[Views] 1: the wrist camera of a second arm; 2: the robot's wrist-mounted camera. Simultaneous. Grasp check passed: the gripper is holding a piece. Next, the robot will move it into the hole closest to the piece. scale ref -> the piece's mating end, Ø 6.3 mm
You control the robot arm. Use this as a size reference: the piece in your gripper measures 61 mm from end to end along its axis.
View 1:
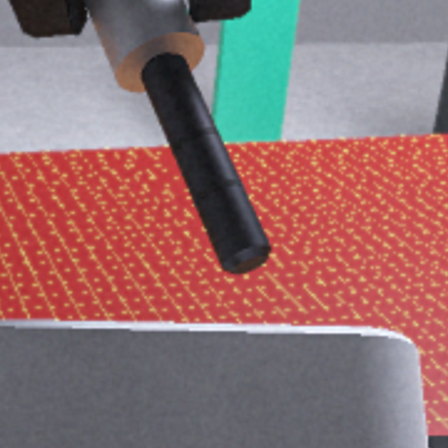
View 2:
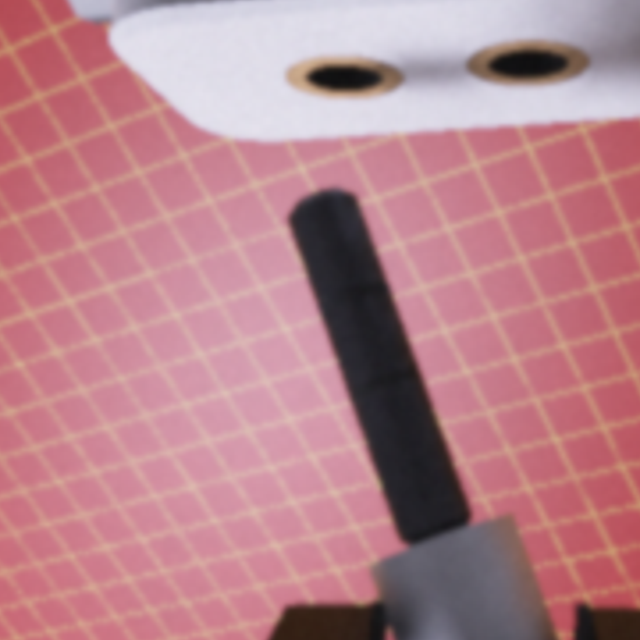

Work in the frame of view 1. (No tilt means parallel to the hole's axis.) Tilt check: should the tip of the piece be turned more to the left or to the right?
left

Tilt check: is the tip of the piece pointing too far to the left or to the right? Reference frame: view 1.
right

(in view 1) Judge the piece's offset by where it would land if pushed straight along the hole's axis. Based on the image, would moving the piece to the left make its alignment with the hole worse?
No

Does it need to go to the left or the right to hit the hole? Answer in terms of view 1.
left

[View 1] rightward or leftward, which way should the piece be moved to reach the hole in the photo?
leftward
